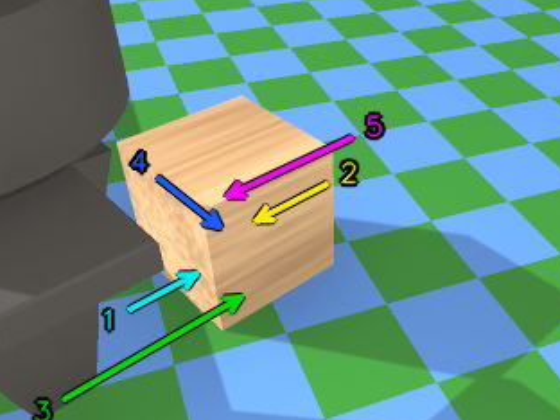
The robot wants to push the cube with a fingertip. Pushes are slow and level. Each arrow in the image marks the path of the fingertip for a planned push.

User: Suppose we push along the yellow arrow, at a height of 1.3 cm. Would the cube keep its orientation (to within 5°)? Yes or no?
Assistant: Yes
